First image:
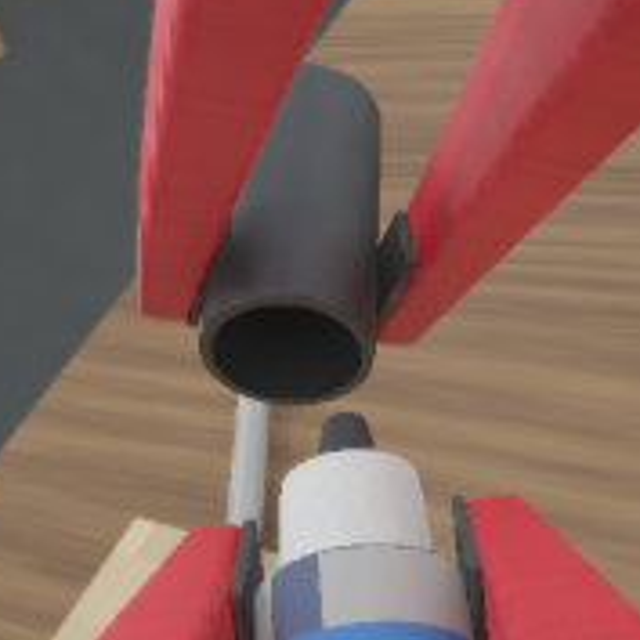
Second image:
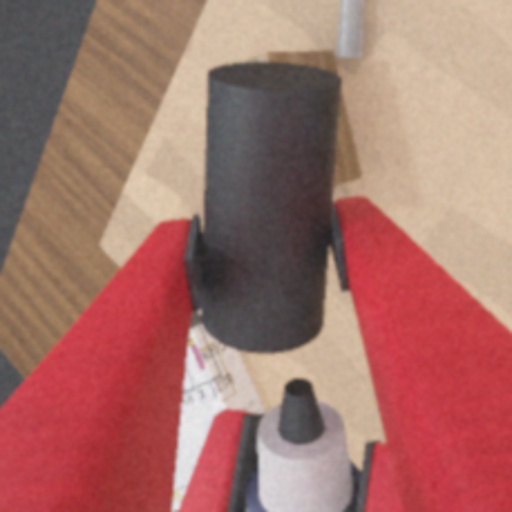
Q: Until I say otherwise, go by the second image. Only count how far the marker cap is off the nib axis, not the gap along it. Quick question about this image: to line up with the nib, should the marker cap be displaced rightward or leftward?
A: It should be displaced rightward.
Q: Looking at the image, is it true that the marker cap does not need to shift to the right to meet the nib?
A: No
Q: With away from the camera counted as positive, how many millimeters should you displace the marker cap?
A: -3.3 mm
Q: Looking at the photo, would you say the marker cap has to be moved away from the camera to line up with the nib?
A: No
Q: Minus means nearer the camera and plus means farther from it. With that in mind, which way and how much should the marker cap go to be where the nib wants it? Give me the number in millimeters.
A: -3.3 mm
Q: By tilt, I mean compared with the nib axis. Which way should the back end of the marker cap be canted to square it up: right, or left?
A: It should be canted left.
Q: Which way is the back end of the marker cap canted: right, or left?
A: It's canted right.
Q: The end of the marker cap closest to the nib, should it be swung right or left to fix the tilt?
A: It should be swung right.
